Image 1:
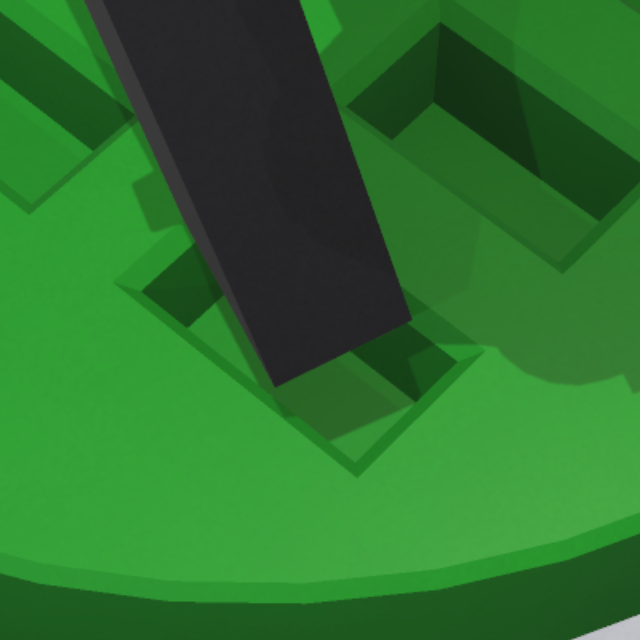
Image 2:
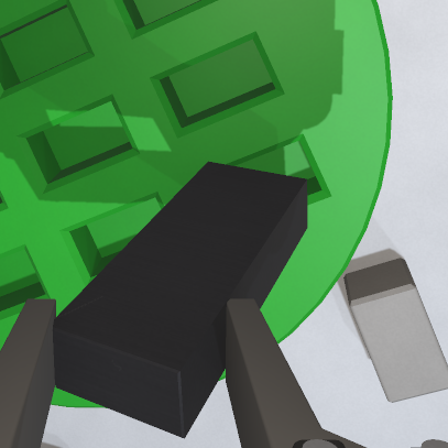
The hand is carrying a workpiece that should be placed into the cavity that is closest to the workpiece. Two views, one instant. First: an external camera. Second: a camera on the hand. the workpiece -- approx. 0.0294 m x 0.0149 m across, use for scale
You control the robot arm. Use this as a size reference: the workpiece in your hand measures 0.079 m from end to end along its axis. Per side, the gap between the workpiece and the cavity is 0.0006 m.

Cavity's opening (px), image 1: (297, 316)
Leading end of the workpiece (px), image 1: (293, 270)
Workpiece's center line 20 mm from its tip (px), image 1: (232, 119)
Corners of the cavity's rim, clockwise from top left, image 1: (139, 281), (243, 187), (458, 351), (355, 453)
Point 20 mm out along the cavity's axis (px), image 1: (295, 204)
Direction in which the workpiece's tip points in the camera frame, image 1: [0.28, 0.60, 0.75]
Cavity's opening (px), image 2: (262, 186)
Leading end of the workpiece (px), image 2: (257, 193)
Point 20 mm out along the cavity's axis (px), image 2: (260, 210)
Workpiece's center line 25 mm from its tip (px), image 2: (222, 237)
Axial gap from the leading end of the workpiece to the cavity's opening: 7 mm
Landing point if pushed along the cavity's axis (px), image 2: (257, 185)
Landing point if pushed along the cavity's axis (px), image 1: (294, 305)

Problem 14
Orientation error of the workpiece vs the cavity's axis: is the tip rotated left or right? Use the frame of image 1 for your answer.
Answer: Right

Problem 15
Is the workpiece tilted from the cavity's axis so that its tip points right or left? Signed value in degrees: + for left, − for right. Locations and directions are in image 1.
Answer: -16

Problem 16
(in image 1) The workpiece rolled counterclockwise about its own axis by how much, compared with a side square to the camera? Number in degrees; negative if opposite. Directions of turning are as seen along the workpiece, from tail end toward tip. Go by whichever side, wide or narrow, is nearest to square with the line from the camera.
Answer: 6

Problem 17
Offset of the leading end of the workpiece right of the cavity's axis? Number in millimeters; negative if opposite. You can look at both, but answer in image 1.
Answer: 0

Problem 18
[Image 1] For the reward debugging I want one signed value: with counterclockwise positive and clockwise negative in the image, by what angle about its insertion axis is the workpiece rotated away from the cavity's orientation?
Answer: -25°

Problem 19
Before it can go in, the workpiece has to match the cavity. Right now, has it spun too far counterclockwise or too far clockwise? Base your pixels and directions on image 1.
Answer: clockwise

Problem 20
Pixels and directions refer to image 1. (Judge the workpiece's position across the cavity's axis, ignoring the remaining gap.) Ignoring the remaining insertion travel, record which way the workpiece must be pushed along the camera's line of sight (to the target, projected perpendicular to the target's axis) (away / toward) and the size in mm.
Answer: Toward, 1 mm

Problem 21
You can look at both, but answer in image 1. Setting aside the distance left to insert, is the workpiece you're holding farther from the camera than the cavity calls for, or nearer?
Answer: Farther

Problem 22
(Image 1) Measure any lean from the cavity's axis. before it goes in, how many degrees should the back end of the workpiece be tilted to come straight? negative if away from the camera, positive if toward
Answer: +14°

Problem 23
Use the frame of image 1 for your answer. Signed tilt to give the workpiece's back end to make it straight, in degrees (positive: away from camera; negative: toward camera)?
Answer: -14°
